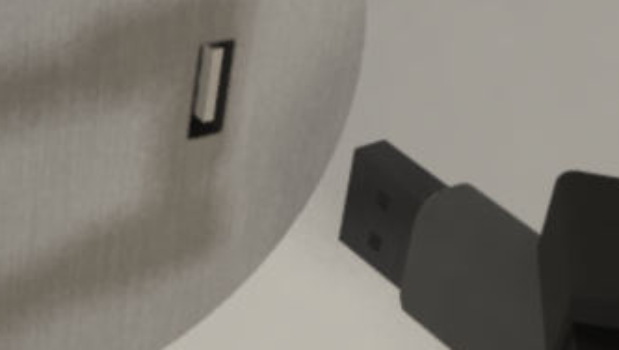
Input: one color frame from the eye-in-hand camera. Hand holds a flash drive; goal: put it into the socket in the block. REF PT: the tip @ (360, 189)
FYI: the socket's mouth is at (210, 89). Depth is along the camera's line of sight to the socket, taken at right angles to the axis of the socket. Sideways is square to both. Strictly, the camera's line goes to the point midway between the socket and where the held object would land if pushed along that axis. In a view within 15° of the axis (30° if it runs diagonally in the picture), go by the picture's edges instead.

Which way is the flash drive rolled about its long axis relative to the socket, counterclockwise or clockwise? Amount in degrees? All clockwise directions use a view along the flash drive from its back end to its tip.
2 degrees counterclockwise
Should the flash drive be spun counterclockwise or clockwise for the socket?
Clockwise
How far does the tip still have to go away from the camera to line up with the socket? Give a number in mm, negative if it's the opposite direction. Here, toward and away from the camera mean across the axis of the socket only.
-1.7
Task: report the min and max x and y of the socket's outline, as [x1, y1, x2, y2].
[187, 39, 235, 139]
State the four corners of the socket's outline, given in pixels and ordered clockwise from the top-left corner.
(199, 45), (235, 39), (221, 131), (187, 139)
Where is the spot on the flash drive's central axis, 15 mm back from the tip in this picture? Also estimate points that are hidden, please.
(453, 262)
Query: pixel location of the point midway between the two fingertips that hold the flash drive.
(569, 330)
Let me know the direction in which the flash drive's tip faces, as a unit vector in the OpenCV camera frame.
[-0.69, -0.51, 0.52]
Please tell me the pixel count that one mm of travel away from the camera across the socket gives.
6.1
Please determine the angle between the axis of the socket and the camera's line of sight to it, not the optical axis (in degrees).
46
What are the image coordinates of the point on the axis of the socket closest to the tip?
(344, 194)
